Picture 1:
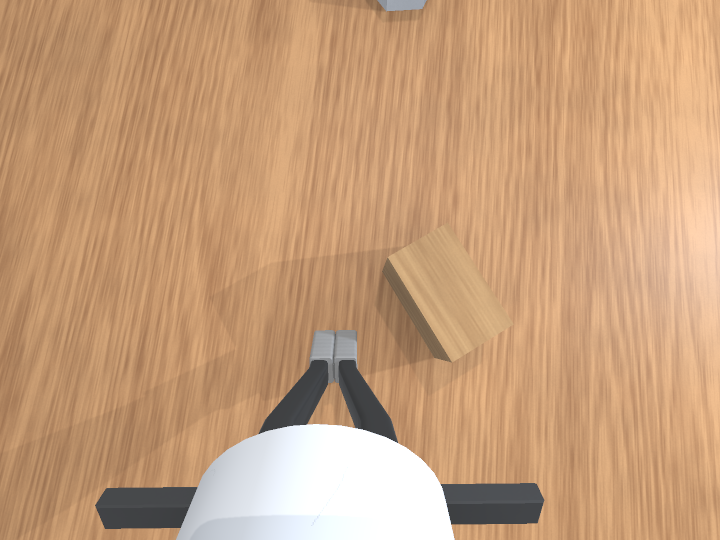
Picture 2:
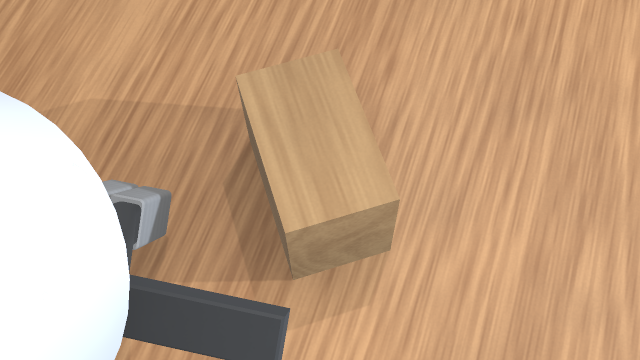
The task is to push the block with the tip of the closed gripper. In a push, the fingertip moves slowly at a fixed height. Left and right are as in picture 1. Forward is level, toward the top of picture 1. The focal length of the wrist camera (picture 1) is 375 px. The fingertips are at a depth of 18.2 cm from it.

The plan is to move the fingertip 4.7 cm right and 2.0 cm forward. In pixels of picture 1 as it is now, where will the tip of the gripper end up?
(430, 300)

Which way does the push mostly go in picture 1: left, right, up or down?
right

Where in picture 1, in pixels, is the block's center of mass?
(440, 294)

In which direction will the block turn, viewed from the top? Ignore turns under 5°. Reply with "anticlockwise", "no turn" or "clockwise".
no turn
